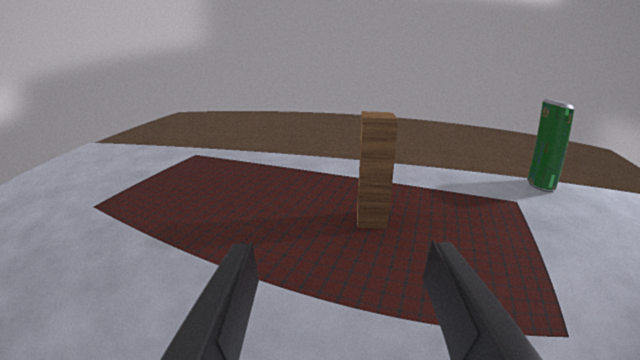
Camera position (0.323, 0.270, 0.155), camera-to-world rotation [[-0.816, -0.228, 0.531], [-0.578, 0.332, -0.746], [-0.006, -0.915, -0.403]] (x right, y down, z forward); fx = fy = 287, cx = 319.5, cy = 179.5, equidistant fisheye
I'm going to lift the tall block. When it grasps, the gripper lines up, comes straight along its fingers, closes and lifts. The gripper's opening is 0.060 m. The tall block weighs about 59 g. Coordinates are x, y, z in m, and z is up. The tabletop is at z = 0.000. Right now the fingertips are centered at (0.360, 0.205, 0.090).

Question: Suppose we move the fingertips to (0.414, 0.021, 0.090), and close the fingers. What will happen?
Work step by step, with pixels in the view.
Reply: Open fingertips: (363, 132) and (424, 133)
Their height above the table: 0.090 m
Way in: a finger hits the tall block at (367, 128).
Answer: A finger hits the tall block on the way in.

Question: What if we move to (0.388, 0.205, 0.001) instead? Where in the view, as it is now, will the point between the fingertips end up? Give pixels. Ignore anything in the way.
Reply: (295, 358)

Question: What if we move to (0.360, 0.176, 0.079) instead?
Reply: (376, 247)

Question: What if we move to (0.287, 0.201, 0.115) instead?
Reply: (587, 263)

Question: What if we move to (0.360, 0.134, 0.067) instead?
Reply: (405, 227)
